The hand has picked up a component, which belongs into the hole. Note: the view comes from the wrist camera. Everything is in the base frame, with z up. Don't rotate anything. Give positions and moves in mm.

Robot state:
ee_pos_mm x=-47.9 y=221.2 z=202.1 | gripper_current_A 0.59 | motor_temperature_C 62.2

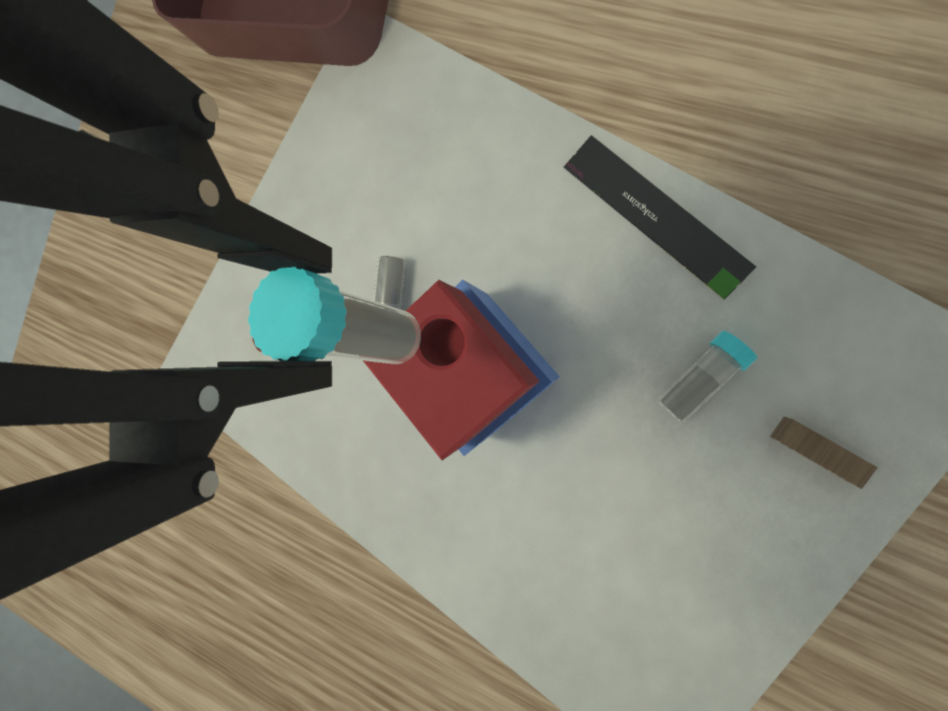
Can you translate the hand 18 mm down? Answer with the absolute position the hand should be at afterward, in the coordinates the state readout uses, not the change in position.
x=-47.9 y=221.2 z=184.1
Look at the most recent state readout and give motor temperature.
62.2 C
